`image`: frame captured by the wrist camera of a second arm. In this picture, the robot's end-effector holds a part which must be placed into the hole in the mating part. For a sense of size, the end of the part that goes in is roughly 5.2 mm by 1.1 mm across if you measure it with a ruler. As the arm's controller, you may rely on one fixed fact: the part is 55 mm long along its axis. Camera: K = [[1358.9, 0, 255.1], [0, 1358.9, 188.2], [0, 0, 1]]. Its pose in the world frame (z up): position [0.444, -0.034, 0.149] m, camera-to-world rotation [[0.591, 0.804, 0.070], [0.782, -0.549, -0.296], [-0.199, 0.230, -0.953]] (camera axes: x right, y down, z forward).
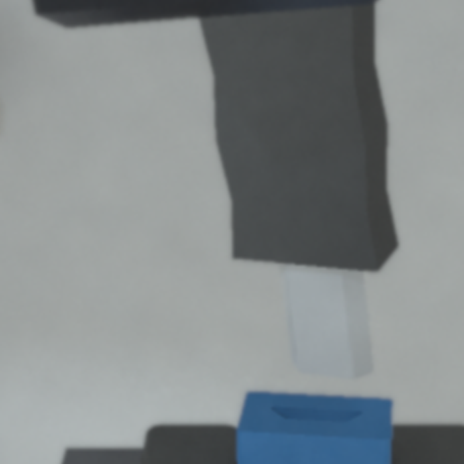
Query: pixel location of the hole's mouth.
(316, 414)

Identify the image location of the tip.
(329, 371)

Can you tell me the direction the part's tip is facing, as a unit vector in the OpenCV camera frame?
[0.12, 0.92, 0.38]

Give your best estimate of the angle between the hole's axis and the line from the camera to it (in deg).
60

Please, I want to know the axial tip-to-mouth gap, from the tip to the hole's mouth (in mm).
3

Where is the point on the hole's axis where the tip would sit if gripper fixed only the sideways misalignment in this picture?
(316, 364)

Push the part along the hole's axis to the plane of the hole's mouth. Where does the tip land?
(328, 421)

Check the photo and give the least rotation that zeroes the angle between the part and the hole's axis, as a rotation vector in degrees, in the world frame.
[-2, -2, -6]

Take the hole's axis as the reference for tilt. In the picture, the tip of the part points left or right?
right

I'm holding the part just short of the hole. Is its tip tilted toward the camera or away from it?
Away from the camera.

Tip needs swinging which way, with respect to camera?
Toward the camera.

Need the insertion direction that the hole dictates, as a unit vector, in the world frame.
[0.78, -0.61, -0.13]

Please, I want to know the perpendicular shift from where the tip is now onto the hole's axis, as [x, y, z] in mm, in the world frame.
[-0.6, -0.6, -0.7]

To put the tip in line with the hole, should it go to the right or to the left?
left

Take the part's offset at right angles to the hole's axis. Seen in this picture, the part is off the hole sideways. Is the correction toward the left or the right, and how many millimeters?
Toward the left, 1 mm

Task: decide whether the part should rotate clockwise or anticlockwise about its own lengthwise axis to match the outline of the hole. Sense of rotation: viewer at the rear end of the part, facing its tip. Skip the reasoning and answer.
anticlockwise

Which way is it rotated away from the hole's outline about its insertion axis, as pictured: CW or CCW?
CW

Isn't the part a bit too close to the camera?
Yes

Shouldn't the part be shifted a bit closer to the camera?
No

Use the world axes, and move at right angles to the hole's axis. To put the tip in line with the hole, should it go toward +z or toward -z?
-z
